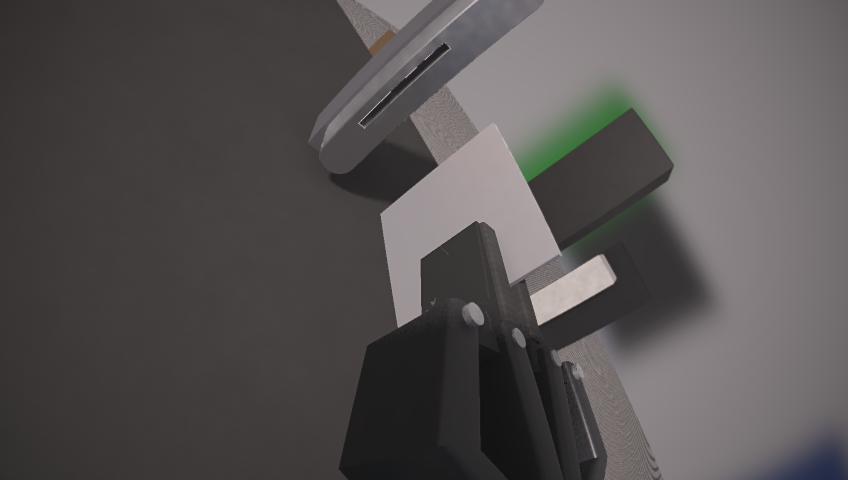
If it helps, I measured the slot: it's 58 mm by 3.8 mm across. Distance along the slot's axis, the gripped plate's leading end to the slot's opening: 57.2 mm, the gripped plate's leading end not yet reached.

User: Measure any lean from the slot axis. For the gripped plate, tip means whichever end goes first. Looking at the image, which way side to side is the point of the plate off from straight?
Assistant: Left
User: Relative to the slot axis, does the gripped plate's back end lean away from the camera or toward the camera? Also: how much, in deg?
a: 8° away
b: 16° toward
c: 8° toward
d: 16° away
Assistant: a
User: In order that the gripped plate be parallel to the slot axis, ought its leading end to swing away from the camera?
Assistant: Yes
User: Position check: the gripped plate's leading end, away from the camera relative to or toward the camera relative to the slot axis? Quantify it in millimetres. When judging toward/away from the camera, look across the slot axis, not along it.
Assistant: 11.8 mm away
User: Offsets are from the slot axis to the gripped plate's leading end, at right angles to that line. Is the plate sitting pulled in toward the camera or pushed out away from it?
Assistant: Pushed out away from the camera, 11.8 mm.
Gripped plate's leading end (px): (434, 171)
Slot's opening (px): (402, 86)
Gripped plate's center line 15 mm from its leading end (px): (443, 201)
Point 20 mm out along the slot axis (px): (402, 103)
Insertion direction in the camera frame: [-0.05, -0.71, 0.70]
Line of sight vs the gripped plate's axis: 44°
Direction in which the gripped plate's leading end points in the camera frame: [-0.18, -0.78, 0.59]
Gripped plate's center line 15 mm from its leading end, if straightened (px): (437, 197)
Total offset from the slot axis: 15.3 mm
